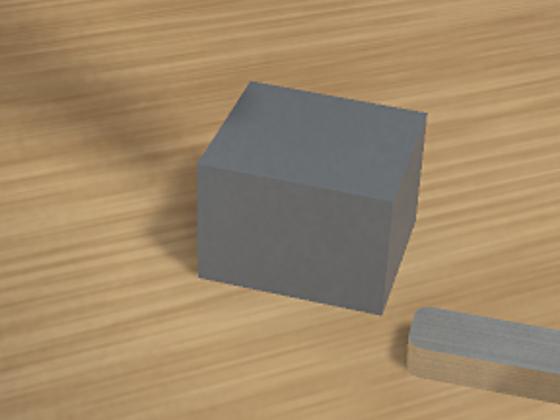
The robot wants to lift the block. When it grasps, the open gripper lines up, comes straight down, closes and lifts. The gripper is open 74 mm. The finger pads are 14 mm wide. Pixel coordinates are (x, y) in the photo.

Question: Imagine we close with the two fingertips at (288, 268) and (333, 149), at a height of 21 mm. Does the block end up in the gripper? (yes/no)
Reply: yes
